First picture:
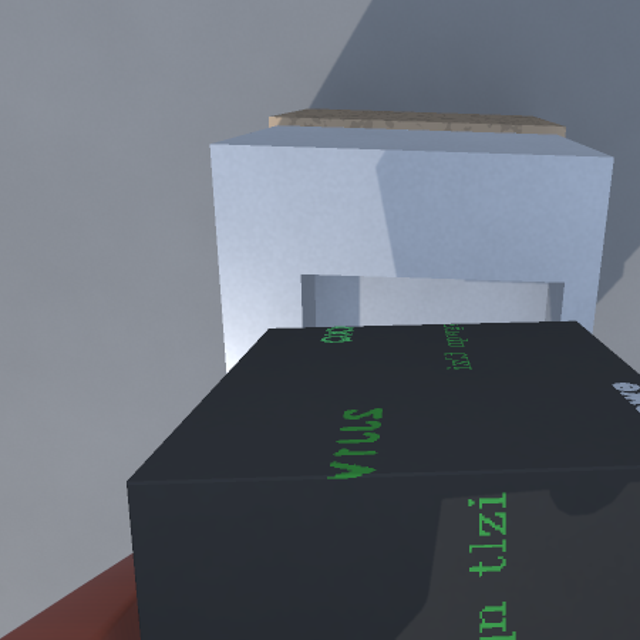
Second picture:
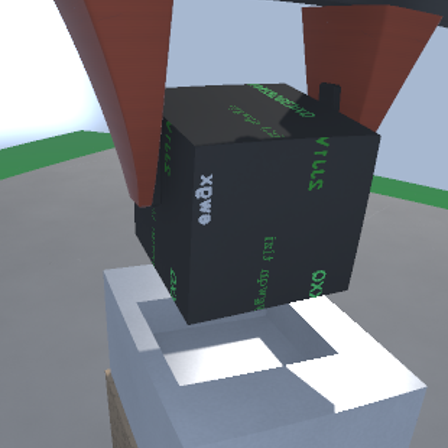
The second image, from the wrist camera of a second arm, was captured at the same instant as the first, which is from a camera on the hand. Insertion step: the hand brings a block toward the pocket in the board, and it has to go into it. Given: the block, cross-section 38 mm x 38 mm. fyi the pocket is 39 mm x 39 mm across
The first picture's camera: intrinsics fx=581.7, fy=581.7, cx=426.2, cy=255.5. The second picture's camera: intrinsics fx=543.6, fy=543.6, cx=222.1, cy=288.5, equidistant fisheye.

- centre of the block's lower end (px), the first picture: [426, 468]
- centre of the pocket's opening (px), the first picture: [428, 395]
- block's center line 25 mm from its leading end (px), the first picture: [435, 613]
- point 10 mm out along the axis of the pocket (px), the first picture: [428, 432]
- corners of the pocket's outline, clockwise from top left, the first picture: [300, 274], [564, 282], [541, 503], [307, 496]
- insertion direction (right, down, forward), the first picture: [0.00, -0.28, 0.96]
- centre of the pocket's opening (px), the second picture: [231, 326]
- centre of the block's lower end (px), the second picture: [235, 260]
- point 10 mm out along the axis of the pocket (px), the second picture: [233, 290]
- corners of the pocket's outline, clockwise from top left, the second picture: [136, 302], [268, 284], [339, 353], [179, 386]
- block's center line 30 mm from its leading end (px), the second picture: [247, 138]
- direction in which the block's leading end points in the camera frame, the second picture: [-0.07, 0.81, 0.58]
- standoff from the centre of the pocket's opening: 18 mm
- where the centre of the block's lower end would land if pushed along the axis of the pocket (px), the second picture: [232, 326]
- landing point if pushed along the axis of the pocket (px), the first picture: [426, 397]

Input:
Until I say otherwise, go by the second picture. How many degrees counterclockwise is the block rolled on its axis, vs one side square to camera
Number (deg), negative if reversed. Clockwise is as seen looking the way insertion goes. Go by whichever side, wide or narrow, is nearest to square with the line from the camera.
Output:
27

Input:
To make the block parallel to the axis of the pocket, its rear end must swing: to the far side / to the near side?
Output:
far side

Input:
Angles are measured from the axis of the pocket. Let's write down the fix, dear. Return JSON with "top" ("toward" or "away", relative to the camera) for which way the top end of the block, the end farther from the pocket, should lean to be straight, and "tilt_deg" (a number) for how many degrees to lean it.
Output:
{"top": "away", "tilt_deg": 9}

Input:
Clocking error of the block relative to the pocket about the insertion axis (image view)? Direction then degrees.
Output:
CCW 3 deg

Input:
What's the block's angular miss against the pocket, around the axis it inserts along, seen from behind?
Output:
3 degrees counterclockwise

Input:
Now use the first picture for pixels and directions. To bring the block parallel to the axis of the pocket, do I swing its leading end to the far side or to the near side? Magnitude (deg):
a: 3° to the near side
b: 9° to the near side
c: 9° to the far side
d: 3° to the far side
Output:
b

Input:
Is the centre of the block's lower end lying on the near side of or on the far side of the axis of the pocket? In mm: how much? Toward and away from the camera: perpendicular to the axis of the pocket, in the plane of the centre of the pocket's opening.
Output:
0 mm

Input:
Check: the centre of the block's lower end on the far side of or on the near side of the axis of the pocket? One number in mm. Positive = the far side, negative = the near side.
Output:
0

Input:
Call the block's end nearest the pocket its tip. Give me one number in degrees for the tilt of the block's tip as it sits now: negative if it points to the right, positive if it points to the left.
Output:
+2°

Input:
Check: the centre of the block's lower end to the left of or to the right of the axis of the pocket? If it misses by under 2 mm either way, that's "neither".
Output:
neither
